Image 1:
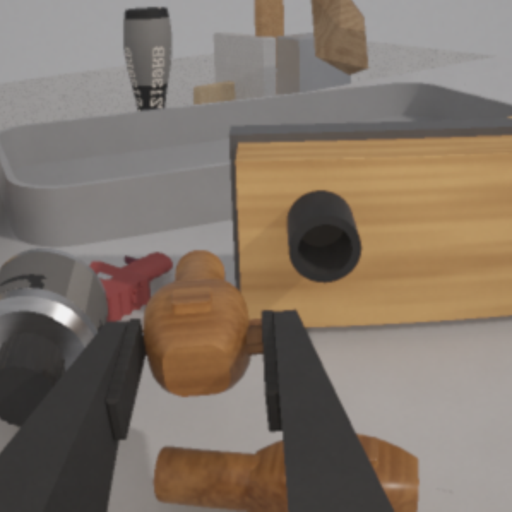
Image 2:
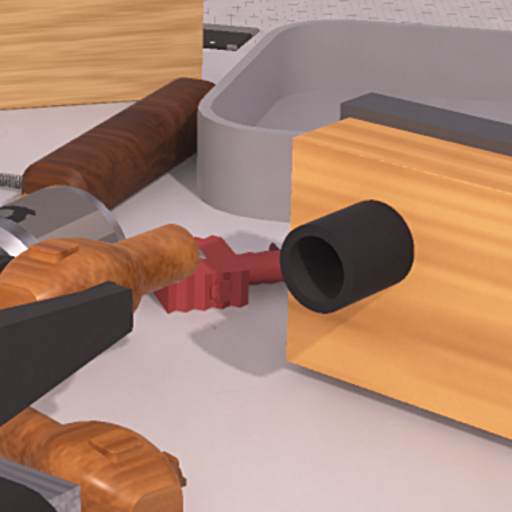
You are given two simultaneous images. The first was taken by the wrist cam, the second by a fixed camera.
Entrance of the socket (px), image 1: [325, 249]
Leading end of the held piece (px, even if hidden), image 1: [200, 271]
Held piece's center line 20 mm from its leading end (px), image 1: [198, 315]
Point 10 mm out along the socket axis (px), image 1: [329, 270]
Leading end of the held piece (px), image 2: [177, 251]
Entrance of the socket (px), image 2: [316, 269]
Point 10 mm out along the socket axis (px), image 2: [275, 286]
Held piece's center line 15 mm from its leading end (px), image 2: [118, 273]
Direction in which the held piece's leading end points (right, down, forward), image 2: [0.68, -0.22, 0.70]
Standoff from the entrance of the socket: 5.0 mm
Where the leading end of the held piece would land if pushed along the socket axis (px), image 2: [197, 243]
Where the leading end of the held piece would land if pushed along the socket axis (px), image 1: [202, 261]

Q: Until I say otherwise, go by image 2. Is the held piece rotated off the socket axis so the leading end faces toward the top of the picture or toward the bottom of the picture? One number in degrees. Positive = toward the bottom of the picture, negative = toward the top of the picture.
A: 0

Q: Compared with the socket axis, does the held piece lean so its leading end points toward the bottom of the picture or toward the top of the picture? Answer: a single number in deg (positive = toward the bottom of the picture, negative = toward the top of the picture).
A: 0

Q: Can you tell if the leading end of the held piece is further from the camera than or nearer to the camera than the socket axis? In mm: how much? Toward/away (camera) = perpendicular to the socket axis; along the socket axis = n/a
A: 21.4 mm further

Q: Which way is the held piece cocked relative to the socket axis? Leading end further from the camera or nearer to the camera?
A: Further

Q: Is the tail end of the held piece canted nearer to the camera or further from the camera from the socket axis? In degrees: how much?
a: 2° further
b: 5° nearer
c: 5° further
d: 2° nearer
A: b

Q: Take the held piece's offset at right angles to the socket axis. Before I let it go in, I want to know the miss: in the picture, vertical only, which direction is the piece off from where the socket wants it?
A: Up

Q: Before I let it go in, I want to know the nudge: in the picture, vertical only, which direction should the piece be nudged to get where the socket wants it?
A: Down

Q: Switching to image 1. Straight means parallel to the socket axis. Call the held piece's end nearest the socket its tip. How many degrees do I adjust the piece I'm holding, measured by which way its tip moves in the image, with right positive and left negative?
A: 4°

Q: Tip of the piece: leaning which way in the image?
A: Left
